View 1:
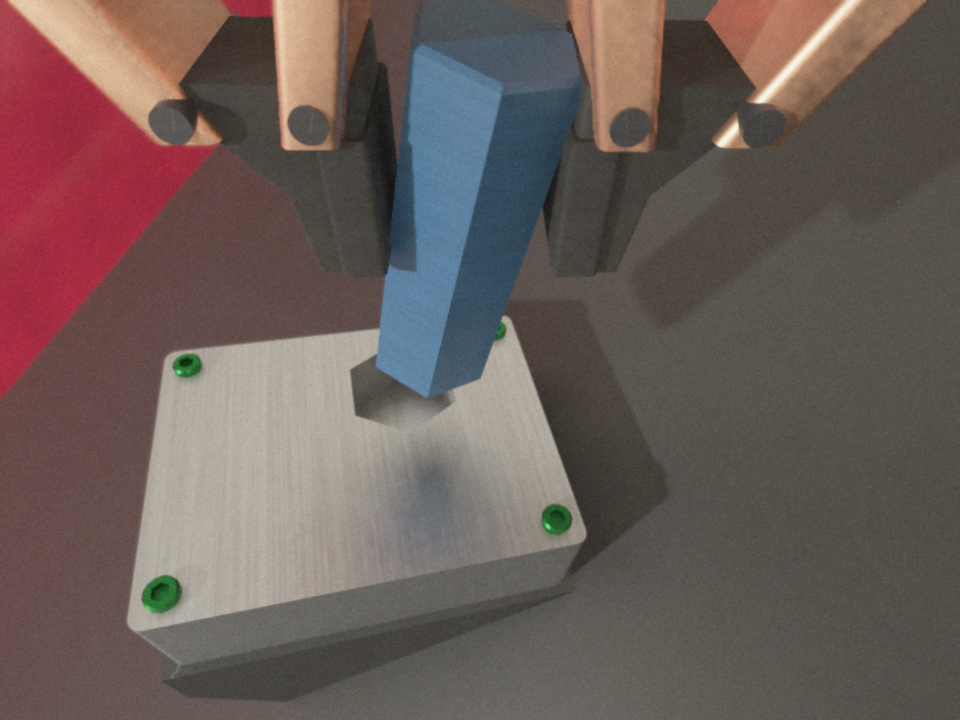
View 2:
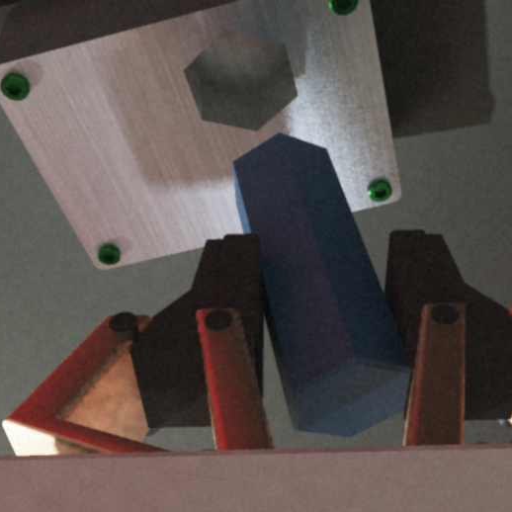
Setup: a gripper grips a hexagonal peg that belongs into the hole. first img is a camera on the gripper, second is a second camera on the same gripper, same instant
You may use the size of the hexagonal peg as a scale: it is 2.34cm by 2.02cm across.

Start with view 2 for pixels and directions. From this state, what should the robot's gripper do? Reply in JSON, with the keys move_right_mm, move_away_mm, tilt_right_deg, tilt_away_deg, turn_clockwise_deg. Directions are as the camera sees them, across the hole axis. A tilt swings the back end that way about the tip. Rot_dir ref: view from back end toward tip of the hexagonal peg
{"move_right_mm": -6.3, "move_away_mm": -9.1, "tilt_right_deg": -7, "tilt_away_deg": -3, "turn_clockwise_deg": -12}
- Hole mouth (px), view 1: (402, 385)
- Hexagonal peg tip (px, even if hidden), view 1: (429, 351)
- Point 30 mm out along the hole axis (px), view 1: (398, 294)
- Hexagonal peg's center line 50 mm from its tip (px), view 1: (481, 121)
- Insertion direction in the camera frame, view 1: [-0.08, 0.64, 0.77]
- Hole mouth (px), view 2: (241, 83)
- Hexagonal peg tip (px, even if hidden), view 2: (279, 174)
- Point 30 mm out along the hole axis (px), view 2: (248, 161)
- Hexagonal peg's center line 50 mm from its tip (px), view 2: (336, 353)
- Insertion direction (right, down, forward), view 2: [-0.09, -0.72, 0.69]
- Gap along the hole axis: 23.2 mm
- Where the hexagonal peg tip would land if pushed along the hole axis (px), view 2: (272, 114)
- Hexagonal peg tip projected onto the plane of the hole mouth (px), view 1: (428, 417)
